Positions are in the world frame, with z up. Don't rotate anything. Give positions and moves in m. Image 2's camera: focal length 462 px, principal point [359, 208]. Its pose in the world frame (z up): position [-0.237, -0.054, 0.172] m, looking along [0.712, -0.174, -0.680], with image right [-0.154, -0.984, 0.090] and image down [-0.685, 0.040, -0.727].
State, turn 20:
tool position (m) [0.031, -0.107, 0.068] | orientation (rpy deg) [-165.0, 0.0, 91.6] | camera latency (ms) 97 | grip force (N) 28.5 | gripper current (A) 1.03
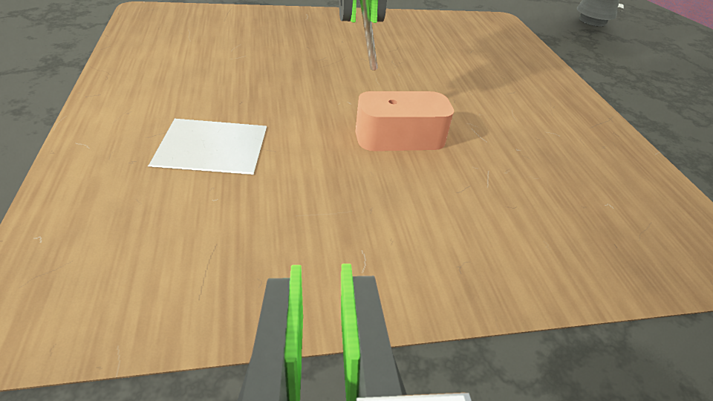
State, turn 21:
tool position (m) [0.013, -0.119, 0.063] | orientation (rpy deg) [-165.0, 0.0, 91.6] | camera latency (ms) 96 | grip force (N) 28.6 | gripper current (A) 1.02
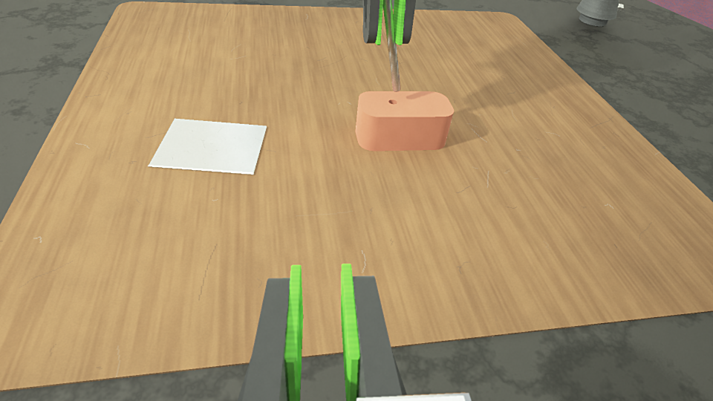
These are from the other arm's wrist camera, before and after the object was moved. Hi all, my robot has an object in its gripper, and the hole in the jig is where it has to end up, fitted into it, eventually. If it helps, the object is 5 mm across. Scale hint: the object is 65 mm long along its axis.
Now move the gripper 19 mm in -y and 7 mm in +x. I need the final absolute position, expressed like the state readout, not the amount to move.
[0.020, -0.138, 0.063]
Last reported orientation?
[-165.0, 0.0, 91.6]
